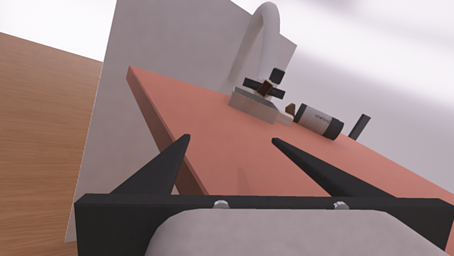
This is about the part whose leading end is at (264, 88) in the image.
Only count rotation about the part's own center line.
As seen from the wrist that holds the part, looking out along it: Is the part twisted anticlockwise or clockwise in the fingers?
Anticlockwise

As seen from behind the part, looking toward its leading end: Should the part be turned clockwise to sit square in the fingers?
Yes
